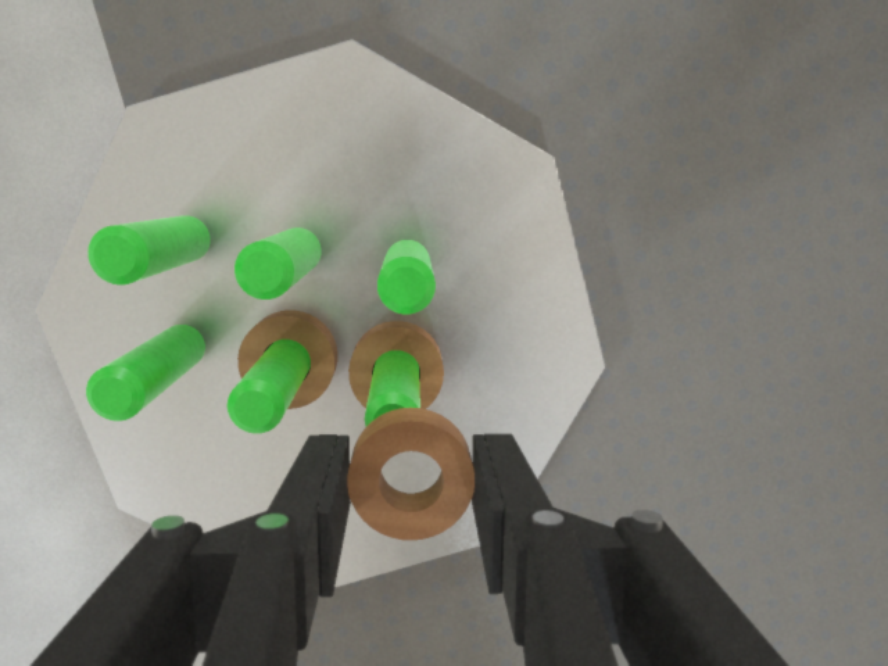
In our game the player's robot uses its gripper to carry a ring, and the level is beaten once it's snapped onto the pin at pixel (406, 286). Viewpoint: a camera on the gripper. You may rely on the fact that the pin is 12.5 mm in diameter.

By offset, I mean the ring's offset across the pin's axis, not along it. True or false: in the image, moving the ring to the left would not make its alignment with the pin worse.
True

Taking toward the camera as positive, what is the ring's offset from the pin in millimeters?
-39 mm

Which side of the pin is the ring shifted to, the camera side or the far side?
The far side, 39 mm.

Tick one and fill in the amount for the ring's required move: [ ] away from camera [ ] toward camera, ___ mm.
Toward camera, 39 mm
